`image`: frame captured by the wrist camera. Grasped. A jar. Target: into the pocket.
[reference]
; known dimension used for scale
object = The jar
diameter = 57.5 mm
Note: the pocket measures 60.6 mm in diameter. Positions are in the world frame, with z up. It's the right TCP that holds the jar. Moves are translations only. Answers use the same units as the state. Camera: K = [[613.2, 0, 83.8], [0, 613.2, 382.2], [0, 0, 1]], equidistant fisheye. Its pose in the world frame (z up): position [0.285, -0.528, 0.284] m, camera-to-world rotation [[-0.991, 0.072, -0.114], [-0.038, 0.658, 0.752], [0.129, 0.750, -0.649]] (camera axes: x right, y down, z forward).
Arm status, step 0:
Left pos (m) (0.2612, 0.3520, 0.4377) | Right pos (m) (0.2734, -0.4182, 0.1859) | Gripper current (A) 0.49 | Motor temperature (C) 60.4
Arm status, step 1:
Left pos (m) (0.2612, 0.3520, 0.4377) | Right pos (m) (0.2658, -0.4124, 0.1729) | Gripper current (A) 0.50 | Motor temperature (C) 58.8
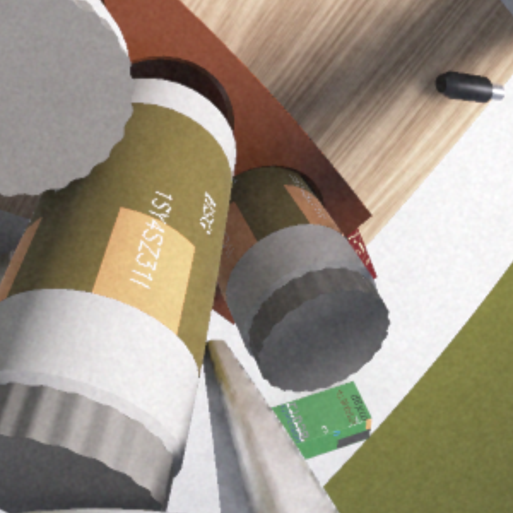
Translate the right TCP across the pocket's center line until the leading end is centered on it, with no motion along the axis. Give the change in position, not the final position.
(-0.0047, 0.0045, 0.0000)
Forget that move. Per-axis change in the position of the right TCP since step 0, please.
(-0.0076, 0.0058, -0.0130)
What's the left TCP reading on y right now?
0.3520 m
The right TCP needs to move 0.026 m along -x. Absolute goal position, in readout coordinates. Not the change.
(0.2398, -0.4124, 0.1729)
